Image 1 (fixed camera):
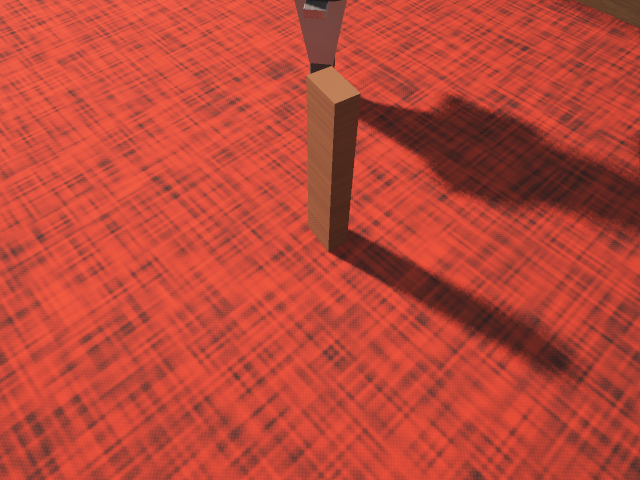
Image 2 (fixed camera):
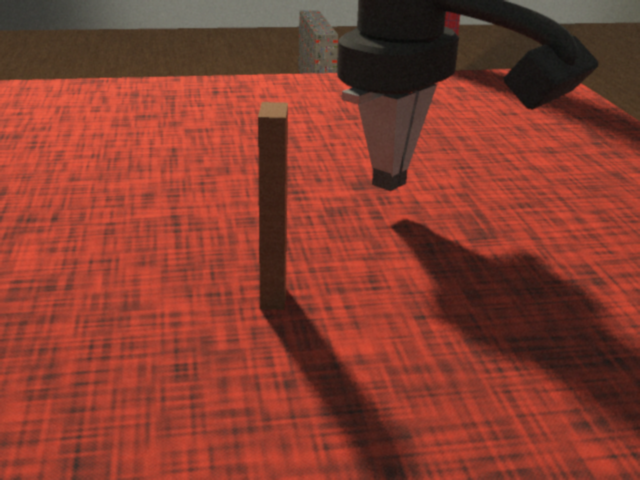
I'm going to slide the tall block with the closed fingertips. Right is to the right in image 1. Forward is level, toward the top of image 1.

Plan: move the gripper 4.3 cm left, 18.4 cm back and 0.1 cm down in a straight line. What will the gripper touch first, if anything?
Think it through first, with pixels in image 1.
Path of the gripper's tip: (322, 71) to (241, 282)
Height above the table: 2.1 cm to 2.0 cm
After 9.4 cm, the body of the gripper hits the tall block at (309, 74).
Answer: The tall block
